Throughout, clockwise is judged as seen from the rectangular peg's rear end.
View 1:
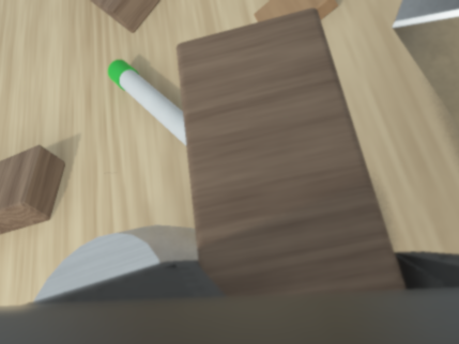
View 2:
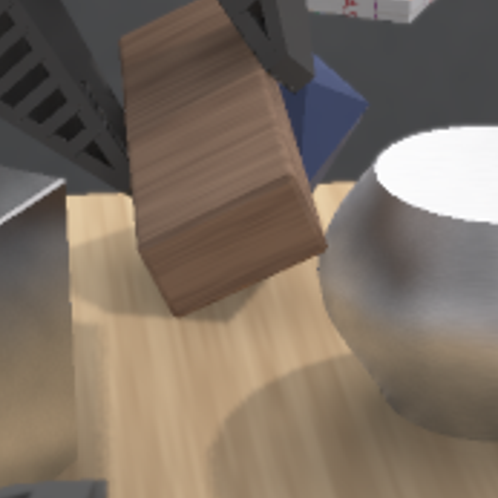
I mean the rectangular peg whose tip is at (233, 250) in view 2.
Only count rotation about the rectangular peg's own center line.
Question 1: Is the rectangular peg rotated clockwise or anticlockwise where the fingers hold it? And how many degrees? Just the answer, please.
15.2 deg anticlockwise

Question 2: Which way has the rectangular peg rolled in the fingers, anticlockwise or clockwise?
anticlockwise

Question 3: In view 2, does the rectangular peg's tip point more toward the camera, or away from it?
toward
